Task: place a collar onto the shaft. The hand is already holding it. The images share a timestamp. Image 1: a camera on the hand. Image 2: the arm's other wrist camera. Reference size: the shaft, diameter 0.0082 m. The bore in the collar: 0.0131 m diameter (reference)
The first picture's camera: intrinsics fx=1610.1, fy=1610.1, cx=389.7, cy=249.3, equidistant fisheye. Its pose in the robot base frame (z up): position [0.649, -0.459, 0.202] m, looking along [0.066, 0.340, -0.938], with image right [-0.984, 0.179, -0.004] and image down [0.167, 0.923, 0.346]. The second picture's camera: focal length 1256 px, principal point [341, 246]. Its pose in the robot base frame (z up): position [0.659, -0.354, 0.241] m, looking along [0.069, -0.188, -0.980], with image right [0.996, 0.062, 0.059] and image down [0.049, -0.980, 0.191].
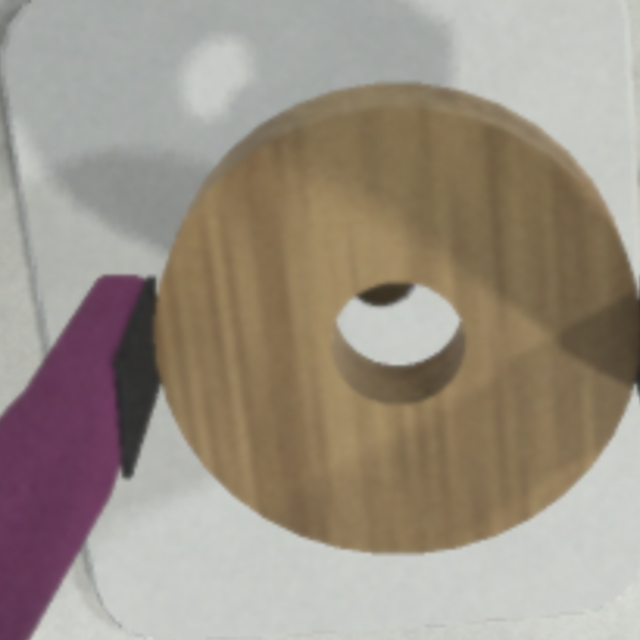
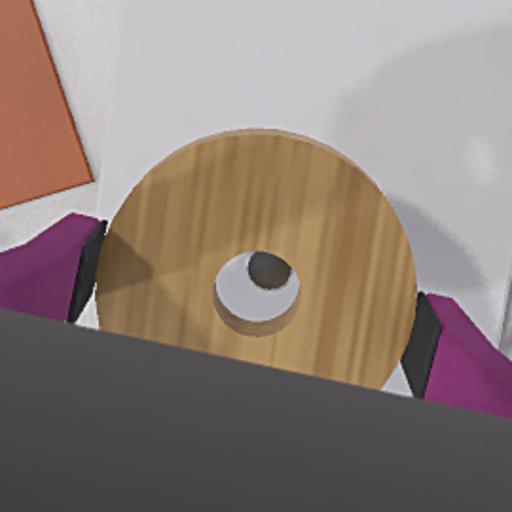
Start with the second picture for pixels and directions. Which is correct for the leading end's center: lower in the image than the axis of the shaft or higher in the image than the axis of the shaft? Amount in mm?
0.2 mm higher
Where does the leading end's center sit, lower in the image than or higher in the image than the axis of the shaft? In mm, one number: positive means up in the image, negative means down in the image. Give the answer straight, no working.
0.2
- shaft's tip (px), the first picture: [380, 275]
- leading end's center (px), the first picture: [398, 307]
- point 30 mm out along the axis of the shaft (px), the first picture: [377, 394]
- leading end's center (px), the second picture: [257, 280]
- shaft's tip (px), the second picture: [269, 268]
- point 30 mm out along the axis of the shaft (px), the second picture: [270, 312]
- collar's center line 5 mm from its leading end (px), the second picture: [257, 287]
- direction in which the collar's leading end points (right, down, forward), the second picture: [-0.06, -0.19, 0.98]
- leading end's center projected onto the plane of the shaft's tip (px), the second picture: [258, 267]
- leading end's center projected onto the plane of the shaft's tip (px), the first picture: [398, 272]
